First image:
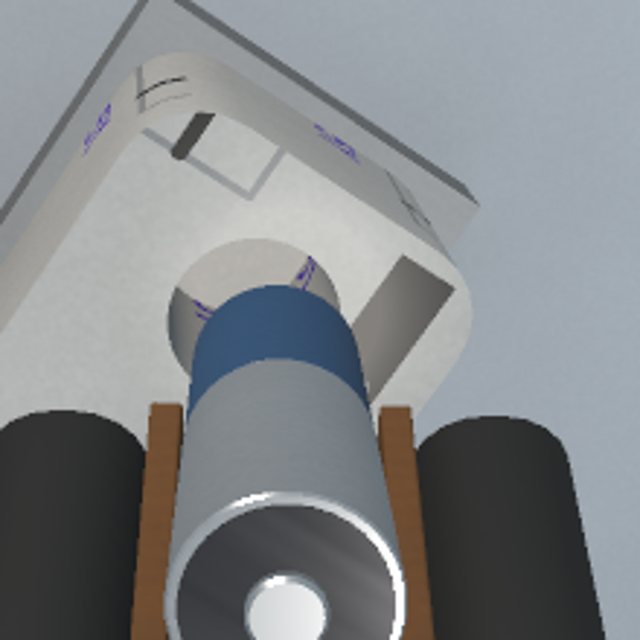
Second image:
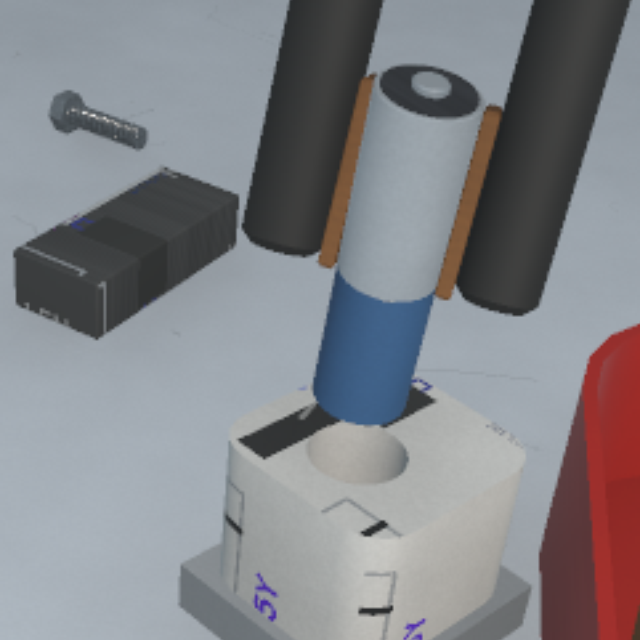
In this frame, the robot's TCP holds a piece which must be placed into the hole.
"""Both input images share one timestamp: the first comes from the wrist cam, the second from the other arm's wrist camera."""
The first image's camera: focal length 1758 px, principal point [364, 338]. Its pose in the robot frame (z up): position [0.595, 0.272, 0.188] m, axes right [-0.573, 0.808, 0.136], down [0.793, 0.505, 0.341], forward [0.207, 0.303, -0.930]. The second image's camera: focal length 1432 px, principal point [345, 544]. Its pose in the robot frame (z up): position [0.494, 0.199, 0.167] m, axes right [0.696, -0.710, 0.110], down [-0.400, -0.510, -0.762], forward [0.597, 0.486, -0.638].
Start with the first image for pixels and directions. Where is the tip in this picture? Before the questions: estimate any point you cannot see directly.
[276, 364]

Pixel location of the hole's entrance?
[254, 321]

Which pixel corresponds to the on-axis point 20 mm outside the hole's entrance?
[274, 404]

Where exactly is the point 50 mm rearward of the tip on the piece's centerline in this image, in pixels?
[286, 608]

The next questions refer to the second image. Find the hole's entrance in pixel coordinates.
[357, 453]

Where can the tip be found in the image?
[359, 396]

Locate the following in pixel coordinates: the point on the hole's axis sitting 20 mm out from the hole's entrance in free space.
[373, 342]

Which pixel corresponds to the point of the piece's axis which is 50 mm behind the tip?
[430, 90]

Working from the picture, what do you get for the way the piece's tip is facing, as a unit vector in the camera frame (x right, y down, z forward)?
[-0.17, 0.70, 0.70]

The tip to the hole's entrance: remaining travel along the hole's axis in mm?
10 mm

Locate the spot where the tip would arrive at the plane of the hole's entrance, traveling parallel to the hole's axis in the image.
[351, 450]

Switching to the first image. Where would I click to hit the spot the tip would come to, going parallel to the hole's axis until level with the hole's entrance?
[266, 324]

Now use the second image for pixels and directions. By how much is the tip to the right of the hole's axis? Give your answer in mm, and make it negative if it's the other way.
-1

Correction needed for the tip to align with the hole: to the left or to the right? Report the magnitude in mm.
Right, 1 mm

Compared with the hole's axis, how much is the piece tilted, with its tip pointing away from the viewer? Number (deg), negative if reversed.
5

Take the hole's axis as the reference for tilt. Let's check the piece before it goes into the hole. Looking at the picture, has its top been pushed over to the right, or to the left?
Right
